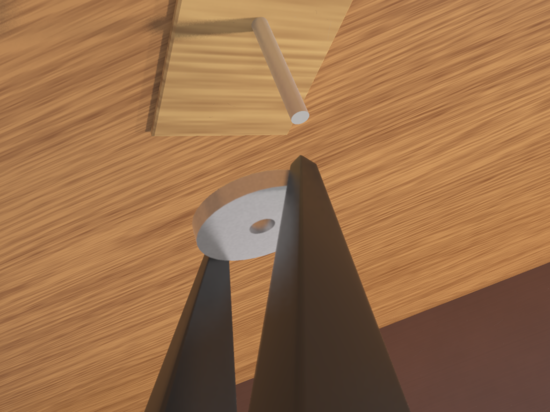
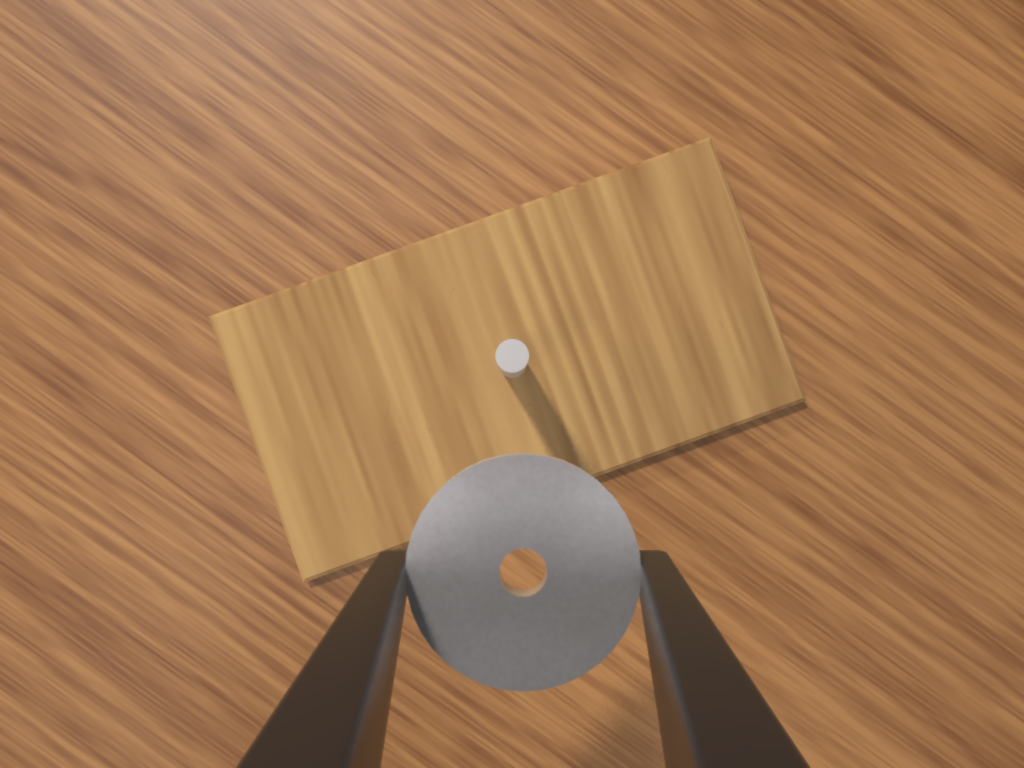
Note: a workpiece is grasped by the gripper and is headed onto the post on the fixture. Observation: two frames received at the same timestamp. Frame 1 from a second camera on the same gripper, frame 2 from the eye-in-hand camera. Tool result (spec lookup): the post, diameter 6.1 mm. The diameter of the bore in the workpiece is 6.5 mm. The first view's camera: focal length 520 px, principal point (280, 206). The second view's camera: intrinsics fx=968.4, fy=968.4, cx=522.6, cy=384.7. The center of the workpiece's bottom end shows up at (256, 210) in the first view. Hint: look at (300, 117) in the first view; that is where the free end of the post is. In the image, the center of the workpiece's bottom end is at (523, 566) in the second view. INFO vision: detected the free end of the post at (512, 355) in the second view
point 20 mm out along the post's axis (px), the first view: (321, 166)
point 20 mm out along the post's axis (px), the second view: (511, 350)
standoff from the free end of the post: 40 mm
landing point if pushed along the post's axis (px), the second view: (521, 528)
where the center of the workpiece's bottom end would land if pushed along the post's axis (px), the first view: (217, 94)
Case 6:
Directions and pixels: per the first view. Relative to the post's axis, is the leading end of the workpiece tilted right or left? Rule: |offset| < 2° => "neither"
neither
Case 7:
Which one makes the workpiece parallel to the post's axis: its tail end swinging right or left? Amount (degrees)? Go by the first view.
1° left
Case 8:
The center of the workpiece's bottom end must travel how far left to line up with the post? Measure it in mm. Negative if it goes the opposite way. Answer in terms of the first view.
-21
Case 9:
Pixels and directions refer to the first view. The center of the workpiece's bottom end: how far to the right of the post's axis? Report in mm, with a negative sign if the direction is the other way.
-21
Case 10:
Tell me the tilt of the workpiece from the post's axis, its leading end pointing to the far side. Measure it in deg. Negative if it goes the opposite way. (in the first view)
0
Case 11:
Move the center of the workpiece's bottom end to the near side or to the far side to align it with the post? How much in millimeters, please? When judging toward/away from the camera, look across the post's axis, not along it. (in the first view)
24 mm to the far side
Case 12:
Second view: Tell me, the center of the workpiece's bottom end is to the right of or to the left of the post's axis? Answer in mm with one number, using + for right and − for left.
2
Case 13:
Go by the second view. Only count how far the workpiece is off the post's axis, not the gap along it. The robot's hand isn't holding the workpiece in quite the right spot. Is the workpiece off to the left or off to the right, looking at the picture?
It's off to the right.
